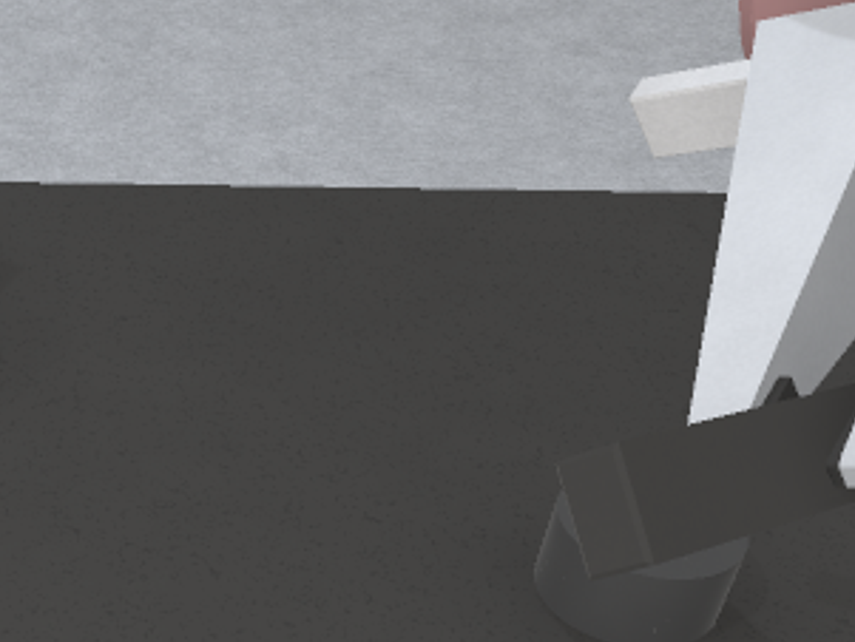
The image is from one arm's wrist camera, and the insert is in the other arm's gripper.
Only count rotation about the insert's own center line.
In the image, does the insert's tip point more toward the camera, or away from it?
toward
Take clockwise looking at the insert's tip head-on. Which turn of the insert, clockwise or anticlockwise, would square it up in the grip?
clockwise
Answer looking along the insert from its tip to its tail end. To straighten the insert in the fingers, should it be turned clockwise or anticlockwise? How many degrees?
15° clockwise
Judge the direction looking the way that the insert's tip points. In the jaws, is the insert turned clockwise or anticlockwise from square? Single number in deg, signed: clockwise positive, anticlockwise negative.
15
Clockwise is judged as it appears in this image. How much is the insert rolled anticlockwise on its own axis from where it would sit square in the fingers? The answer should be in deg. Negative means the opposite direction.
15
